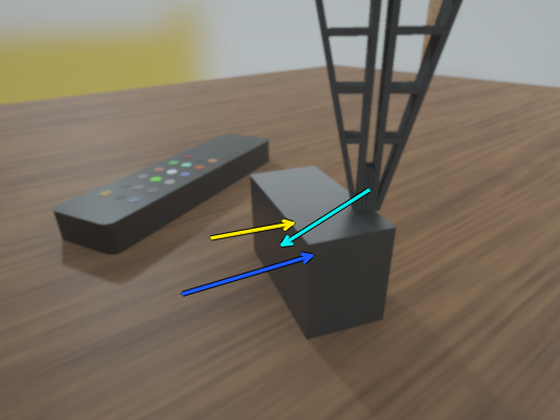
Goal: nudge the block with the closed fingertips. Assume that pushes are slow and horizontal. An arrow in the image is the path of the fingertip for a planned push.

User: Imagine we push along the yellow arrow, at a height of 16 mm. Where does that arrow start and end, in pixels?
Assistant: From [211, 237] to [292, 223]

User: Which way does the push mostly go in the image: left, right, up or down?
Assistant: right

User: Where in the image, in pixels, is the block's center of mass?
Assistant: [310, 240]

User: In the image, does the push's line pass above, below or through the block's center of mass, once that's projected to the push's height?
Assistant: Above it

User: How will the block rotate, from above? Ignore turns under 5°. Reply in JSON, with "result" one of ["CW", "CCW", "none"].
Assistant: {"result": "CW"}
